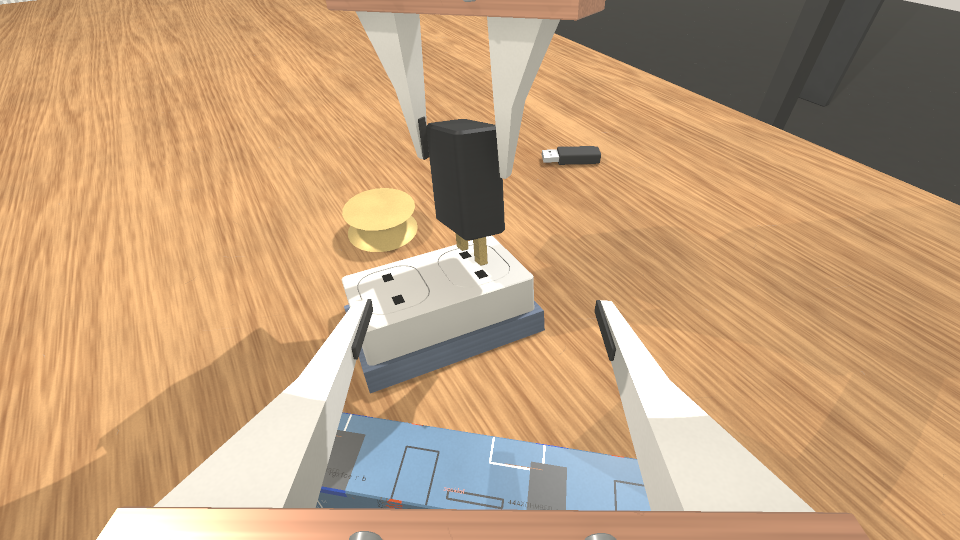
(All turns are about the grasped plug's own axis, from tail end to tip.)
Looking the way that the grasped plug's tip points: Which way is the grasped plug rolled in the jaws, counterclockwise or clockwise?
clockwise
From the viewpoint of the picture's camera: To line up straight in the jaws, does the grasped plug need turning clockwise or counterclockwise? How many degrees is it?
counterclockwise, 30 degrees
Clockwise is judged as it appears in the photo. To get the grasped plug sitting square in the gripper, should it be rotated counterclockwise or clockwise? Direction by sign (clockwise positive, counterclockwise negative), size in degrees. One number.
-30
